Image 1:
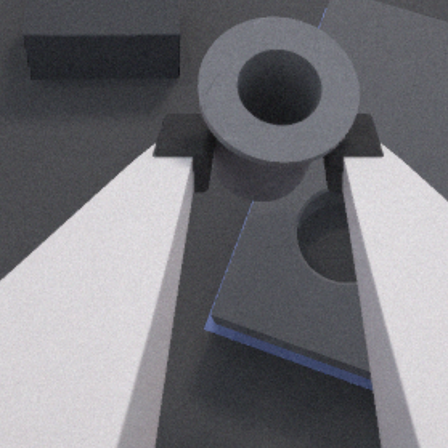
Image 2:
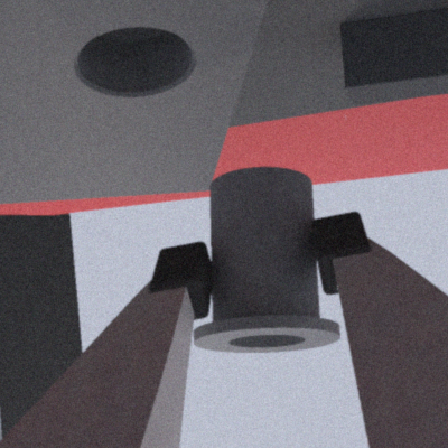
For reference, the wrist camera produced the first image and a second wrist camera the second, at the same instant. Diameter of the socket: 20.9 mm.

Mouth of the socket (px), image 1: (345, 234)
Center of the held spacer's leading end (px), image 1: (259, 155)
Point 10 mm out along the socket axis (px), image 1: (349, 221)
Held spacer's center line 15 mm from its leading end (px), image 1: (269, 122)
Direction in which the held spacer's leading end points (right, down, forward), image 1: [-0.12, 0.38, 0.92]
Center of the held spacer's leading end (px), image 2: (261, 186)
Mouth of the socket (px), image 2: (136, 64)
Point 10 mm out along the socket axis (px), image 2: (142, 113)
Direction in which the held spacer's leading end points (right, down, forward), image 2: [-0.04, -0.97, 0.26]
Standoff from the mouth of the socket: 24.7 mm
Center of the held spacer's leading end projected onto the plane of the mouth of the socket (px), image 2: (240, 69)
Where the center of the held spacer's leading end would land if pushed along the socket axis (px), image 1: (261, 194)
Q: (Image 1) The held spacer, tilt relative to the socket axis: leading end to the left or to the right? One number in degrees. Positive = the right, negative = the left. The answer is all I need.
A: -7
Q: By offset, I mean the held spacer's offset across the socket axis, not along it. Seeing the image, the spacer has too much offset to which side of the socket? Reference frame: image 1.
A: The left
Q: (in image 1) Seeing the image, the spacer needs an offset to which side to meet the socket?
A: The right
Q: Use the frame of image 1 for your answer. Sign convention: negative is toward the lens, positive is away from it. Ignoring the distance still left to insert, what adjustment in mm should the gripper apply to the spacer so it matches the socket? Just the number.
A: -6.3
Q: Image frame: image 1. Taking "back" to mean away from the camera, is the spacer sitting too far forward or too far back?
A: too far back
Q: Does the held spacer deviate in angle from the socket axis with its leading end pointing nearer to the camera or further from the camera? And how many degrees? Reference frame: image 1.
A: 2 deg nearer
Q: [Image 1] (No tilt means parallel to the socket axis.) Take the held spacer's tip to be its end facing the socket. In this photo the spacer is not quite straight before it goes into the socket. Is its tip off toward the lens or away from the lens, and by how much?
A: Toward the lens, 2°
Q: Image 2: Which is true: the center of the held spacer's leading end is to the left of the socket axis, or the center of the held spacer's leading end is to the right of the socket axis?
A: Right
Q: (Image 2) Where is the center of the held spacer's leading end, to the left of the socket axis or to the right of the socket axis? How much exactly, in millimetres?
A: 19.2 mm right
